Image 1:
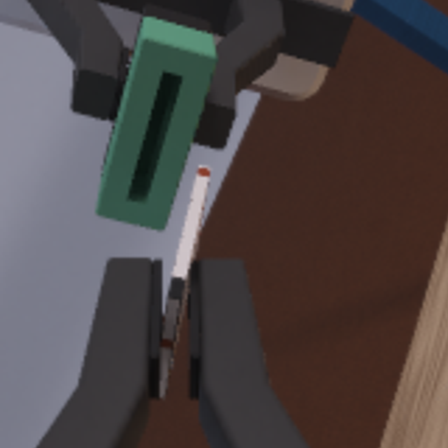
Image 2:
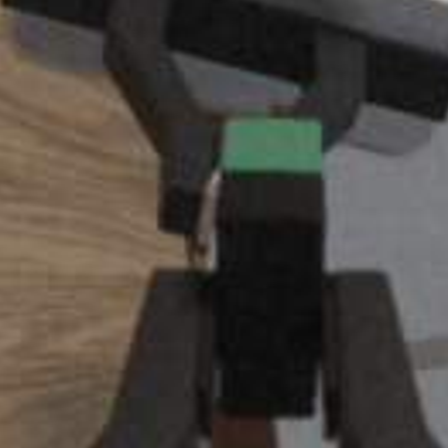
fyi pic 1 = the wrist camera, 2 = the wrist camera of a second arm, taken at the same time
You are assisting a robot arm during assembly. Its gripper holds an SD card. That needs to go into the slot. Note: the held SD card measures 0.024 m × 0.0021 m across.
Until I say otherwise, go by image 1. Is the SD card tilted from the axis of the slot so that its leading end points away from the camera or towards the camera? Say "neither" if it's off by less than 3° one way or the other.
towards
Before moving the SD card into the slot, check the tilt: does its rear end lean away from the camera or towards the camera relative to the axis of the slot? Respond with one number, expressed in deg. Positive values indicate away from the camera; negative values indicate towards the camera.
+13
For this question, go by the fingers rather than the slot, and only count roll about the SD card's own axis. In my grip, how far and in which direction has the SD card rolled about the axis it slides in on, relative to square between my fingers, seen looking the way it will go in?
6° clockwise
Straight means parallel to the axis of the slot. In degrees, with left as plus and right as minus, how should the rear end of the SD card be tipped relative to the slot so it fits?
-11°
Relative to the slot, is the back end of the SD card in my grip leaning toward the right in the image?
No
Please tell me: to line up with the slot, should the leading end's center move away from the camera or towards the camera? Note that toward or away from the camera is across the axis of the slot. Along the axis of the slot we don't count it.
towards
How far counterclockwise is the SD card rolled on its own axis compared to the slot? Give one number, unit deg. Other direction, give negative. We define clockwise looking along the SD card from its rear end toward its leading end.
+9
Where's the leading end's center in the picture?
[196, 217]
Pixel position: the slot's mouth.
[153, 140]
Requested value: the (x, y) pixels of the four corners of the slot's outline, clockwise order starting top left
[162, 70], [183, 76], [145, 204], [126, 199]
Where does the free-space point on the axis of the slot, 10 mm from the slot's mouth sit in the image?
[153, 163]
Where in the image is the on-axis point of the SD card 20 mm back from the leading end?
[178, 295]
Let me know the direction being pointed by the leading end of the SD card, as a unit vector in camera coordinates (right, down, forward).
[0.15, -0.65, 0.75]
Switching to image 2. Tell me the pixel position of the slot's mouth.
[270, 221]
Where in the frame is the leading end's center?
[200, 260]
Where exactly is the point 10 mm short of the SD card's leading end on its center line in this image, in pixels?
[211, 238]
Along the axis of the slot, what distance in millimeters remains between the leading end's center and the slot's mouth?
4.2 mm
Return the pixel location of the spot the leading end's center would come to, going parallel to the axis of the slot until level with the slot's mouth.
[199, 276]
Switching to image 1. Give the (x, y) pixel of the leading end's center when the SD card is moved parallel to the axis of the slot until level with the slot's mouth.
[195, 207]
